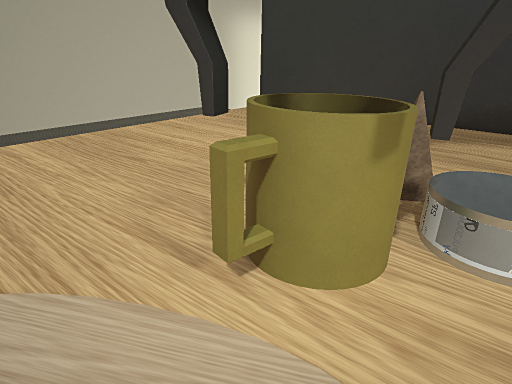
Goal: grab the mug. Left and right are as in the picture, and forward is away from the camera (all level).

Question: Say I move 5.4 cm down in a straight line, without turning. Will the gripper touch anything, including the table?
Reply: No.
